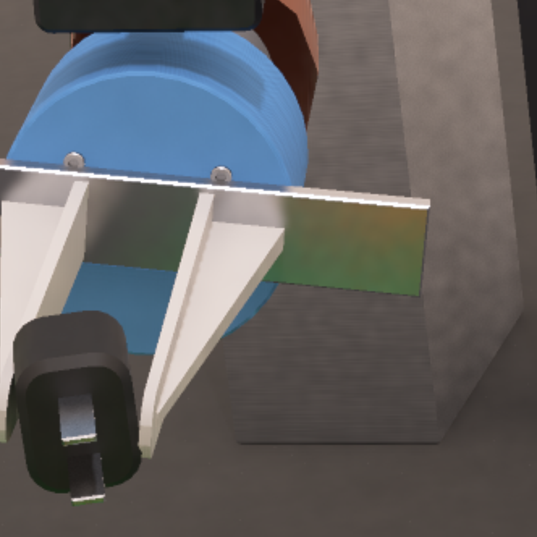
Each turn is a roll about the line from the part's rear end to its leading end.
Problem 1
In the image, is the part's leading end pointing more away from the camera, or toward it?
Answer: toward
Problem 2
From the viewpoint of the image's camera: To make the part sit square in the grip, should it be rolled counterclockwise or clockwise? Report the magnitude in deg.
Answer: 10° clockwise
